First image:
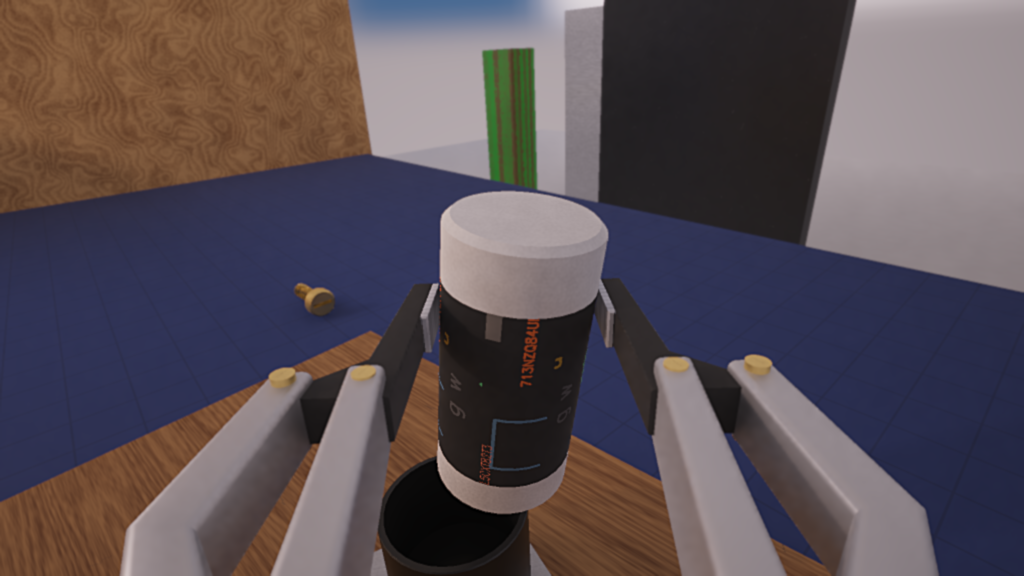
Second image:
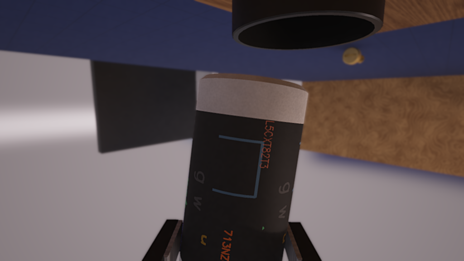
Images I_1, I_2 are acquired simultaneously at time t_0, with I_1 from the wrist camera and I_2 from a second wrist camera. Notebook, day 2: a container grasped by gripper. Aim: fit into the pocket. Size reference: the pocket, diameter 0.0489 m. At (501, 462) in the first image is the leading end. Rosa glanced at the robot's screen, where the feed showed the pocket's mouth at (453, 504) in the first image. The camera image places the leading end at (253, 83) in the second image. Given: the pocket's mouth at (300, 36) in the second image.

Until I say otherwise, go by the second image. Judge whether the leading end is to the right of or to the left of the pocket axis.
left
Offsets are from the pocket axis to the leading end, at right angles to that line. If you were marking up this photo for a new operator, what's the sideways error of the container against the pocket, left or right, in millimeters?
Left, 18 mm
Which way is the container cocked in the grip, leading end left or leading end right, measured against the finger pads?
right
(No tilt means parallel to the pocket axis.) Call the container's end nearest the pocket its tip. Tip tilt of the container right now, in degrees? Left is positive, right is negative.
-6°
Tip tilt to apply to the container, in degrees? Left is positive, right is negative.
+6°
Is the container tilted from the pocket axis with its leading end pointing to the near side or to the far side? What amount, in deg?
far side, 5°
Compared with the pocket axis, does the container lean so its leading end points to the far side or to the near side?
far side
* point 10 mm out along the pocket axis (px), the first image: (450, 483)
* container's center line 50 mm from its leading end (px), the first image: (513, 342)
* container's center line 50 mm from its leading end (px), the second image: (237, 202)
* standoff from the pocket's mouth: 18 mm
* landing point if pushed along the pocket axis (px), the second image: (254, 37)
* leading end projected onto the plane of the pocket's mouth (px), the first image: (503, 500)
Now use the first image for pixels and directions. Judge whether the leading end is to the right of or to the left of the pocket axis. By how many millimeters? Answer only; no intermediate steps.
right, 18 mm
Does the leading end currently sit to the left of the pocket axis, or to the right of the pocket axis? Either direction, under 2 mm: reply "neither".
right
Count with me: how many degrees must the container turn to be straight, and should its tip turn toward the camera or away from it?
5 degrees, toward the camera.
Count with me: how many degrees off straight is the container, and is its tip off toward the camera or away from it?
5 degrees, away from the camera.
